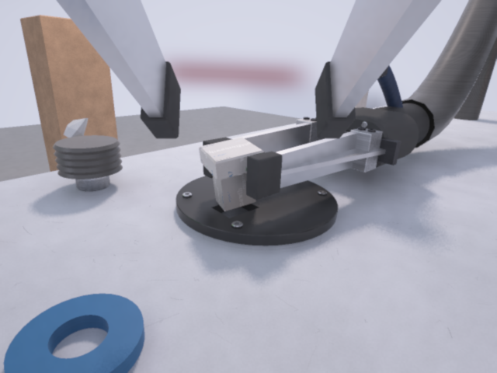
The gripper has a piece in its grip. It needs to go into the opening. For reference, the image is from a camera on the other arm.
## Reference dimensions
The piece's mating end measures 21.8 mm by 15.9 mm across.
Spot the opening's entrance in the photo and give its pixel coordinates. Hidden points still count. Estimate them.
[235, 207]
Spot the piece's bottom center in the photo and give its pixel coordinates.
[235, 201]
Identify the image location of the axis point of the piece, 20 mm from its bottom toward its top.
[232, 173]
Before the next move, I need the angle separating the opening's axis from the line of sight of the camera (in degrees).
65°
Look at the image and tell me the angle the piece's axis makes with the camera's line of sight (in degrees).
60°
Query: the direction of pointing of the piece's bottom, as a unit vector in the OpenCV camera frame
[0.07, 0.88, 0.47]
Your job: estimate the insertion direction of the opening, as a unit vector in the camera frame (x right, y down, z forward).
[-0.04, 0.93, 0.36]
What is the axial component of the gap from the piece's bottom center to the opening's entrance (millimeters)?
2 mm
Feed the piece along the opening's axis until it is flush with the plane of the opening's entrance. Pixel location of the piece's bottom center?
[235, 204]
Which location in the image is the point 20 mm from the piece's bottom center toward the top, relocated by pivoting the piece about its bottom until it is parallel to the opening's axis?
[236, 172]
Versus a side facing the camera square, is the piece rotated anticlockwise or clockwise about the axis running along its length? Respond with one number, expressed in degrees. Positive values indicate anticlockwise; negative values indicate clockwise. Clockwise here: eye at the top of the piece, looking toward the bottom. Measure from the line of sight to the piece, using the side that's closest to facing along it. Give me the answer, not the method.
20
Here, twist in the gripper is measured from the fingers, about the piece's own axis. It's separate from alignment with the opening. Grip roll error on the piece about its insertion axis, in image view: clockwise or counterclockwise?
clockwise
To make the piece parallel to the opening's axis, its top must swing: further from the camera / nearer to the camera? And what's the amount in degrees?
further, 6°
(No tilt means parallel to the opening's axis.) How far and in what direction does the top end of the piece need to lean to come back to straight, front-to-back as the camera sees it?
6° away from the camera
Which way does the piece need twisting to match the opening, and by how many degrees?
Counterclockwise, 16°
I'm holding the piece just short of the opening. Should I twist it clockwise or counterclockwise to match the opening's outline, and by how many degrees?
Counterclockwise, 16 degrees.
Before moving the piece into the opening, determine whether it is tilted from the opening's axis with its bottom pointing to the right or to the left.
right
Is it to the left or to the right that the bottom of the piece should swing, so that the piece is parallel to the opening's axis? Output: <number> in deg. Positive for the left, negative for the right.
7
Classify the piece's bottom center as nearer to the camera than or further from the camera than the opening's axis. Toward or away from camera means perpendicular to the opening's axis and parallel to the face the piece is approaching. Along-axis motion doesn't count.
further
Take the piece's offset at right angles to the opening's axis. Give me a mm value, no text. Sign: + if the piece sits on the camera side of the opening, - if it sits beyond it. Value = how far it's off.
-5
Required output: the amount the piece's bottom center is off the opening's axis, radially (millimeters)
5 mm
